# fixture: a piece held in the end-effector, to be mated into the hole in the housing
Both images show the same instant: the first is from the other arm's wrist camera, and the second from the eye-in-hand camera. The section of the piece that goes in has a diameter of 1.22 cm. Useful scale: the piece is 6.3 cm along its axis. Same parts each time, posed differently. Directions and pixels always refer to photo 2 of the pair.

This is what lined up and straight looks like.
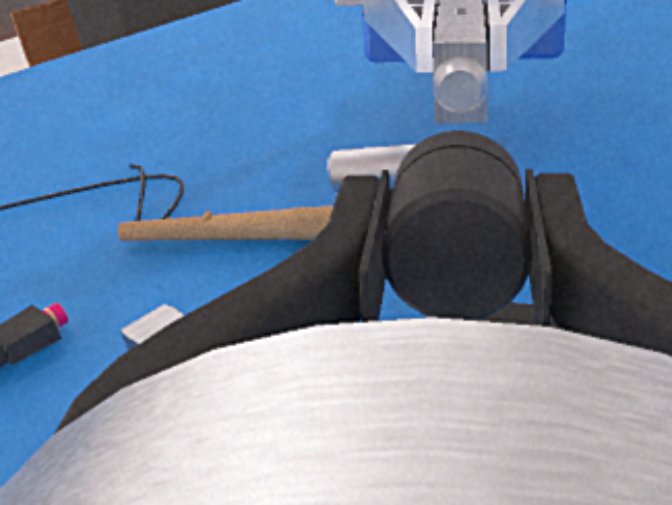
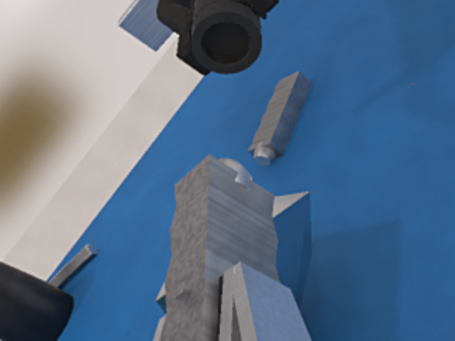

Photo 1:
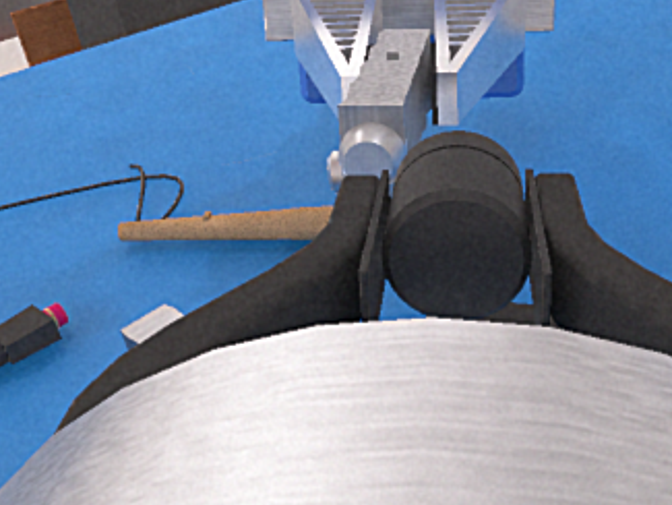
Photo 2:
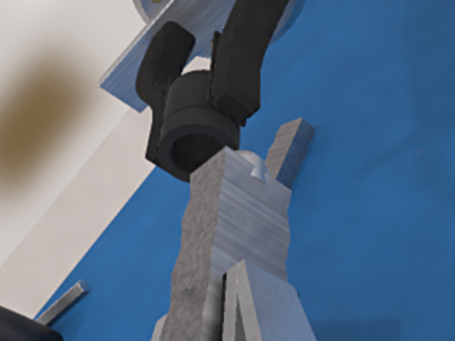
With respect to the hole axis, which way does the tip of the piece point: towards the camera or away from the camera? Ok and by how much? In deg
towards, 2 deg

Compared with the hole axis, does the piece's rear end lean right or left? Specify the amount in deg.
left, 3 deg

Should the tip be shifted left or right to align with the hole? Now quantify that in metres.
left, 0.0106 m

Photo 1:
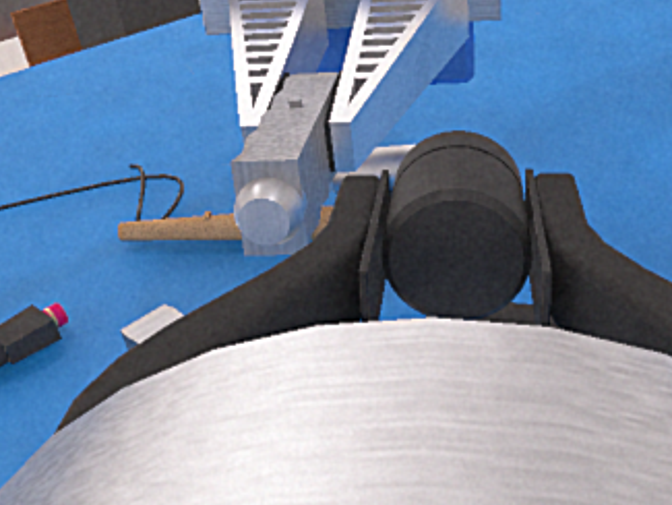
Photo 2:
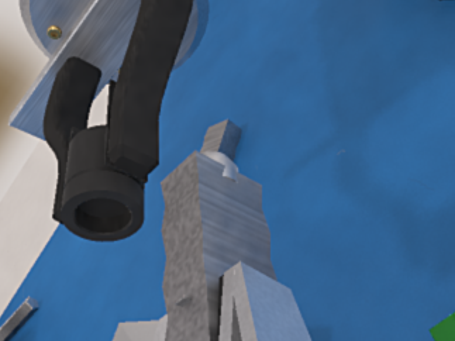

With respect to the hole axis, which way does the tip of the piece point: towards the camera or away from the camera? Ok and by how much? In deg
0 deg

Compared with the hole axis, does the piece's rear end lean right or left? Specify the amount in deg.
0 deg

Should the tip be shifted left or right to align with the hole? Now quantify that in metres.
left, 0.0250 m
